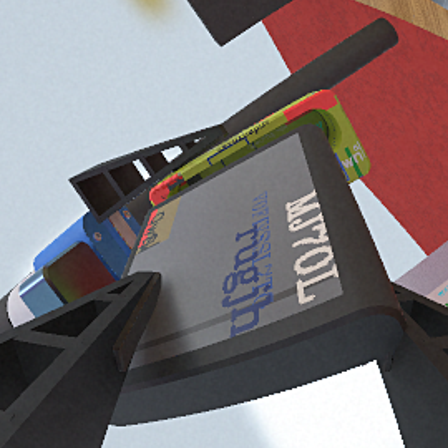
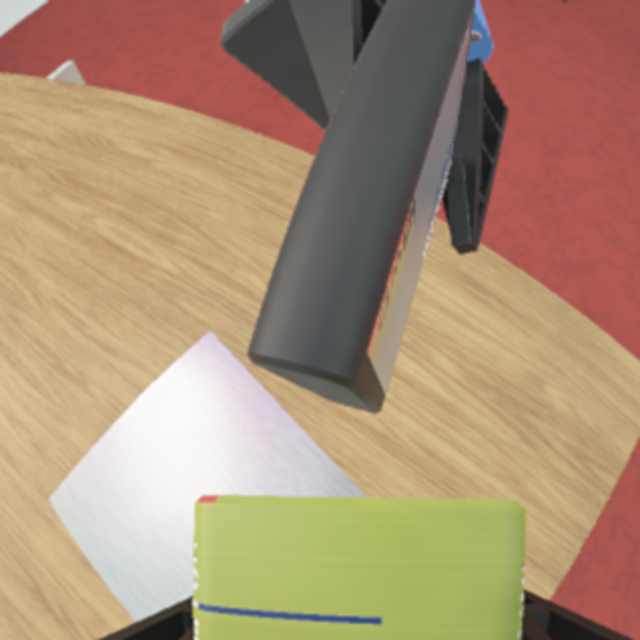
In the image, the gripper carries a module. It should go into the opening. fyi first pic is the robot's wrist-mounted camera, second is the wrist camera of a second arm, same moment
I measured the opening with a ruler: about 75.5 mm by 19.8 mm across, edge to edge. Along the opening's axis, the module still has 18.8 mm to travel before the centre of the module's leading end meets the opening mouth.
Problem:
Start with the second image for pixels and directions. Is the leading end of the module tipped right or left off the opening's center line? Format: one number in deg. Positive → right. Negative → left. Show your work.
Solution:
Leading end at (335, 397)
50 mm back along its center line: (404, 168)
If it were straight, that would be at (345, 183)
The difference has a component of 56.9 px right
At about 4.73 px/mm, that's 56.9 / 4.73 = 12.0 mm
Its tail end leans asin(12.0 / 50) = 14° that way, so its leading end points left
So: -14
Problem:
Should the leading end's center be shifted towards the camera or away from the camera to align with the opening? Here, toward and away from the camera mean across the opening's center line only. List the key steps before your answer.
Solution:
Leading end at (335, 397), opening at (349, 500)
Gap along the axis ≈ 18.8 mm
Pushed straight in, it lands at (332, 500)
Its miss has a component of 0.3 px towards the camera
Scale that way ≈ 0.05 px/mm
Offset = 0.3 / 0.05 = 6.0 mm
So: Away
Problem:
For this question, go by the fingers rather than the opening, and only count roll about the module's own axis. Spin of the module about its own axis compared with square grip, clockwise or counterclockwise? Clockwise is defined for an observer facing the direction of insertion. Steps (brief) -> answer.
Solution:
Across its leading end, its midline runs from (304, 388) to (367, 405)
Square in the fingers, that would run from (312, 391) to (361, 403)
So it's rolled about 31° counterclockwise
So: Counterclockwise
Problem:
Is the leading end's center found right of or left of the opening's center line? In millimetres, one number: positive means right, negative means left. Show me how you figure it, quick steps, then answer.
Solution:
Leading end at (335, 397), opening at (349, 500)
Gap along the axis ≈ 18.8 mm
Pushed straight in, it lands at (332, 500)
Its miss has a component of 16.5 px left
Scale that way ≈ 5.36 px/mm
Offset = 16.5 / 5.36 = 3.1 mm
So: -3.1
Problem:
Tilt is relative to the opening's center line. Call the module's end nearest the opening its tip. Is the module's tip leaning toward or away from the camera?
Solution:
It's leaning away from the camera.
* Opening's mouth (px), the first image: (252, 171)
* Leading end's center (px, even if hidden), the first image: (232, 183)
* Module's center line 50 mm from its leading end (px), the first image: (222, 290)
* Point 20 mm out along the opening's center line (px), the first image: (252, 180)
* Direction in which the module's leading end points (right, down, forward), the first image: [0.01, -0.50, 0.86]
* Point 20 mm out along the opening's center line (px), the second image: (351, 399)
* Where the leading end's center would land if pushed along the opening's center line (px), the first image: (235, 174)
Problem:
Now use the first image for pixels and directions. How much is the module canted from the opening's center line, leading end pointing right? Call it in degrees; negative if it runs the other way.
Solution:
0
